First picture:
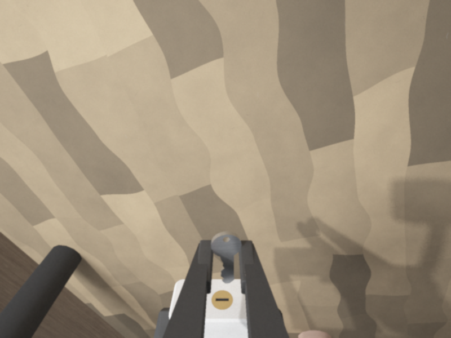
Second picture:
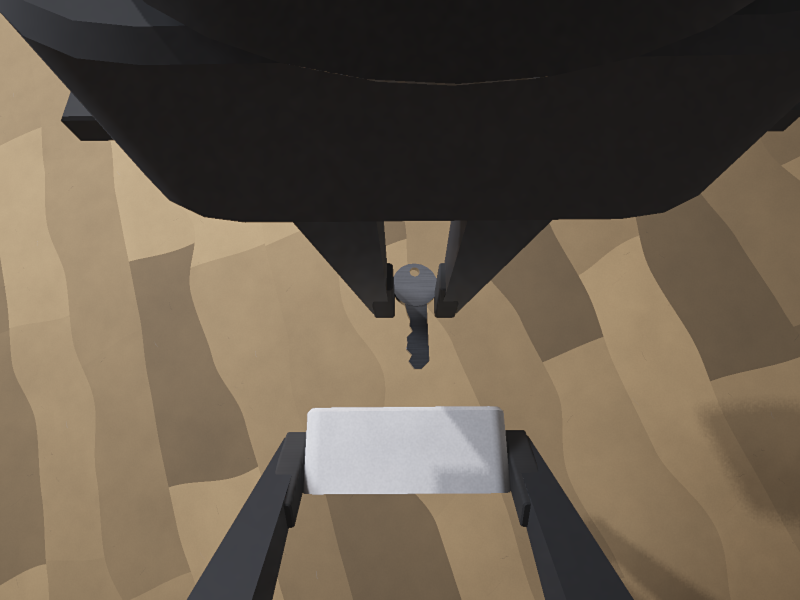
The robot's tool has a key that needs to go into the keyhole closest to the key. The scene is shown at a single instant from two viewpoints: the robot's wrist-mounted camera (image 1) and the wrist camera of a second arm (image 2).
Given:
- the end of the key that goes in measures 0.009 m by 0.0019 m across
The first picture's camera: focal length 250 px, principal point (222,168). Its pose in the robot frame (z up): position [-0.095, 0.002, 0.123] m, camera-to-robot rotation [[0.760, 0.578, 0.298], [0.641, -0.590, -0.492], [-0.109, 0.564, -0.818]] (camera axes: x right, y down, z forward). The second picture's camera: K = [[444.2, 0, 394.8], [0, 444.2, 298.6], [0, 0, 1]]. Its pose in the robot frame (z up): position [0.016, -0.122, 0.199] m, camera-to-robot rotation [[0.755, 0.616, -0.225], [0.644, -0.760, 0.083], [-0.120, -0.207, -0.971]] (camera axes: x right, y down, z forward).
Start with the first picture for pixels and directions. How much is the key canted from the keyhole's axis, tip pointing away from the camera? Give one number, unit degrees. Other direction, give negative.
1
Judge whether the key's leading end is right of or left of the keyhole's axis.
Right
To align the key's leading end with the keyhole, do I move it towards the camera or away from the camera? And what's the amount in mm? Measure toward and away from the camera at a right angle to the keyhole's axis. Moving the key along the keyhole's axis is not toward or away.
1.3 mm towards
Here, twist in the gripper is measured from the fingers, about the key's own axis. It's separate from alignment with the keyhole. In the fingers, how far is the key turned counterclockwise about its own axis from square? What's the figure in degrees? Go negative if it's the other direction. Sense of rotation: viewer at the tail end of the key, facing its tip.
6
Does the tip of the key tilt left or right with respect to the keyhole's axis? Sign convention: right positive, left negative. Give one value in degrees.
1
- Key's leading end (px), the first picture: (227,282)
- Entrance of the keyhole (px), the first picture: (222,299)
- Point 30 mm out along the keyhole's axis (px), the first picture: (221,268)
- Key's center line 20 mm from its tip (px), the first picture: (226,261)
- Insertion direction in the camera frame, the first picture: [0.01, 0.89, 0.45]
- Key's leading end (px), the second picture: (417,369)
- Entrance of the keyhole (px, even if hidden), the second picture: (408,411)
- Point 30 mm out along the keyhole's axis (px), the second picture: (407,332)
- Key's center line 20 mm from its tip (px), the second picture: (415,318)
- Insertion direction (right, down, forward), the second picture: [0.01, 0.94, -0.34]
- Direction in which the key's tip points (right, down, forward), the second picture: [0.02, 0.95, -0.32]
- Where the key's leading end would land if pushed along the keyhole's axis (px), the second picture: (418,411)
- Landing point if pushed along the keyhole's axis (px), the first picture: (227,297)
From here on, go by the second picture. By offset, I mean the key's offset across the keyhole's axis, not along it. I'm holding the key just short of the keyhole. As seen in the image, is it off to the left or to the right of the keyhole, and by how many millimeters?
To the right, 3.6 mm
